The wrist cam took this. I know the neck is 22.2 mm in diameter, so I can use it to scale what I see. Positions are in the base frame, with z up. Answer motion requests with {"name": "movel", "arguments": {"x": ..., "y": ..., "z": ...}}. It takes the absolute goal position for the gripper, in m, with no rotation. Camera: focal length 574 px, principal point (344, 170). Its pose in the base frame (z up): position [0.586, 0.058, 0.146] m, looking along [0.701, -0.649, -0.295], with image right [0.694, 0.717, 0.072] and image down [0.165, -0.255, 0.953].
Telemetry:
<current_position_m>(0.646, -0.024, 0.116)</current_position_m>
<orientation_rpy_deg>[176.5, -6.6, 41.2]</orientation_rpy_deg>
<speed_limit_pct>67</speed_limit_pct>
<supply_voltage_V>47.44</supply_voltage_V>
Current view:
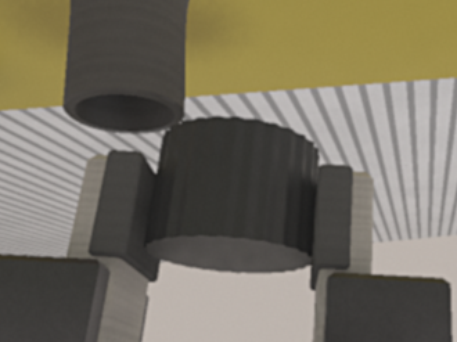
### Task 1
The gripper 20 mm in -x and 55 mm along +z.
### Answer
{"name": "movel", "arguments": {"x": 0.626, "y": -0.024, "z": 0.171}}
